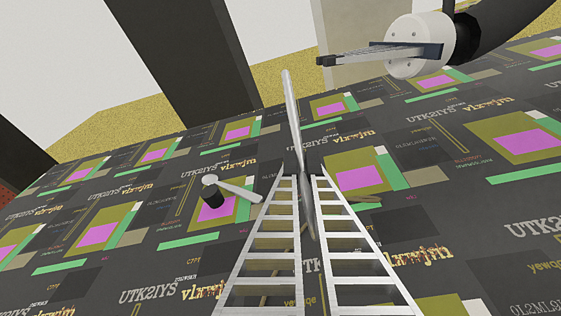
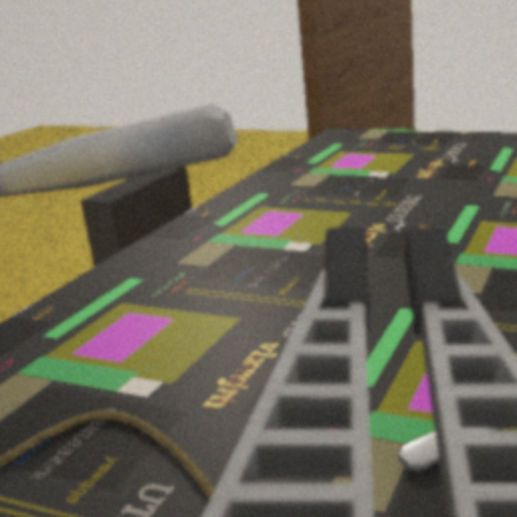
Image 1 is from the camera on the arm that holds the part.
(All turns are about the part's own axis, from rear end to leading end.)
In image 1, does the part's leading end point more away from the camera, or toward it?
Away

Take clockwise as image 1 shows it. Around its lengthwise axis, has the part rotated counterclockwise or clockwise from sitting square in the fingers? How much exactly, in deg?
16° counterclockwise

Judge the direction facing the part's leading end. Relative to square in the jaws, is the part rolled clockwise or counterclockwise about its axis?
Clockwise

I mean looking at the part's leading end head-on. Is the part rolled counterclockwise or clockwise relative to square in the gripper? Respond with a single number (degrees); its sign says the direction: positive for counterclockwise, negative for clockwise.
-16

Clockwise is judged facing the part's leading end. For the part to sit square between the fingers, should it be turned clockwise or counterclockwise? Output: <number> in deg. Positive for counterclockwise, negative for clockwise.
+16
